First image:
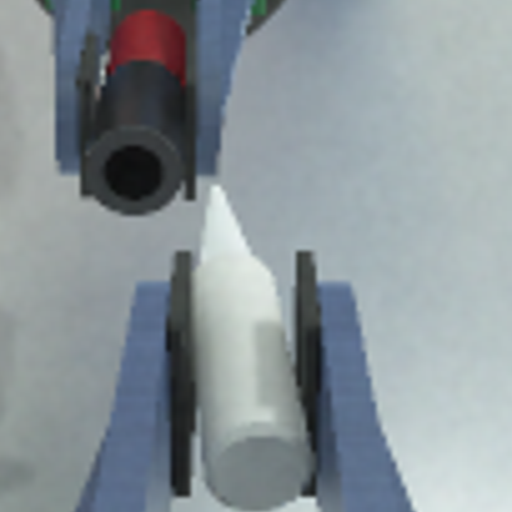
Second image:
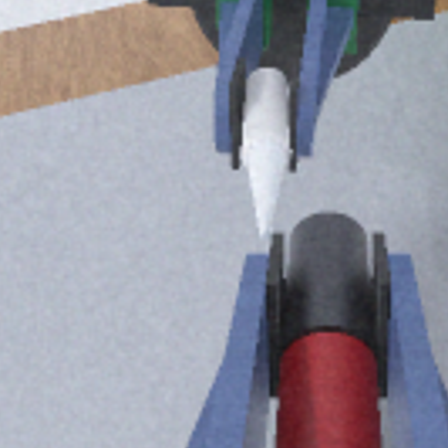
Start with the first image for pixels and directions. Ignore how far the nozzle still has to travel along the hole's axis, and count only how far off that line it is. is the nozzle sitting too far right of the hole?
yes
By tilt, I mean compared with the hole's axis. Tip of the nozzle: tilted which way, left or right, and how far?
3° to the left
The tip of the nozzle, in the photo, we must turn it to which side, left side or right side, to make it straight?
right
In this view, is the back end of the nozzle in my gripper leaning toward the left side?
No
